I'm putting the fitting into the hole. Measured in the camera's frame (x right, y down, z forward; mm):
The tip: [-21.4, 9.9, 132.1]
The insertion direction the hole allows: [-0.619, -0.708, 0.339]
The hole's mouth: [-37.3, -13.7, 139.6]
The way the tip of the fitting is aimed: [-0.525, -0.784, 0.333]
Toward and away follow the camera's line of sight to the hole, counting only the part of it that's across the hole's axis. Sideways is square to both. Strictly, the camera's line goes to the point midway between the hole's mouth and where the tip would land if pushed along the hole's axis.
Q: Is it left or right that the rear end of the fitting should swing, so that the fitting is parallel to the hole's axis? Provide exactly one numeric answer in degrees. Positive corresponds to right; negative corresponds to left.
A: 6.8

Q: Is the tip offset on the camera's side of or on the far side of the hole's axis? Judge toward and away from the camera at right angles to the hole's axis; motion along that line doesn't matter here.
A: far side

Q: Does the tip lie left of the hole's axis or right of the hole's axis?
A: left

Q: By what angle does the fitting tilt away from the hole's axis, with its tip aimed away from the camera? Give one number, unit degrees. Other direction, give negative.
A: -1.4
